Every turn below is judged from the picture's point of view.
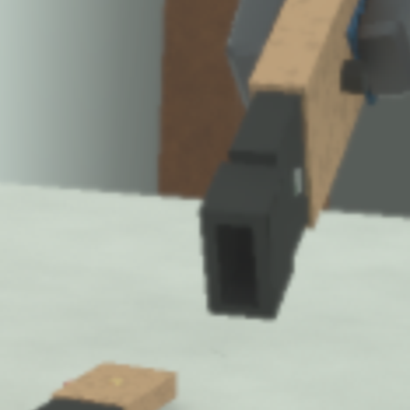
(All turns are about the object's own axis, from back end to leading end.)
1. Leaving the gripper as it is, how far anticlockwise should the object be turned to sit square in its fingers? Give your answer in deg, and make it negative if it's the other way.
14
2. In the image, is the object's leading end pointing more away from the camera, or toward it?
Toward
